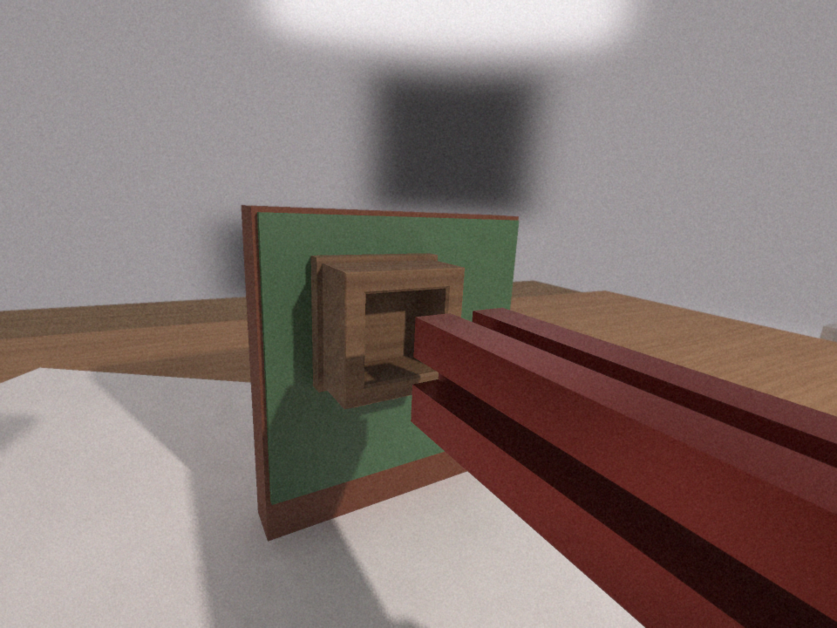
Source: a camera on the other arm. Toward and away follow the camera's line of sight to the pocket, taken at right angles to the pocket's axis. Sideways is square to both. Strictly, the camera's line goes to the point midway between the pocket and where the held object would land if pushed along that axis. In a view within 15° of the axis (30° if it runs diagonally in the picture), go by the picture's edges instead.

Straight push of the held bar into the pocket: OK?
Yes. It's lined up and straight, so push it straight in.
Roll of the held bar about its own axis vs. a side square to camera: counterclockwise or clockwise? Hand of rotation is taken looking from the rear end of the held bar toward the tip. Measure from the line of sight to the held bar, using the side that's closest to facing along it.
counterclockwise
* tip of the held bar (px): x=458, y=362
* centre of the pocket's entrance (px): x=407, y=335
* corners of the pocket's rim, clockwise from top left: x=366, y=294, x=447, y=288, x=442, y=371, x=365, y=385
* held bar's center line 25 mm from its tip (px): x=520, y=396
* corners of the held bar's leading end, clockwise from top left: x=415, y=317, x=502, y=307, x=493, y=400, x=410, y=421
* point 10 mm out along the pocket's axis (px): x=423, y=344
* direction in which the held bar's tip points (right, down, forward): [-0.52, -0.23, 0.82]
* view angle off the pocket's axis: 35°
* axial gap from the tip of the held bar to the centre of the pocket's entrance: 29.1 mm
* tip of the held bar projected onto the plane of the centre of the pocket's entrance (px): x=407, y=334
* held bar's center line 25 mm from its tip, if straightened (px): x=520, y=396
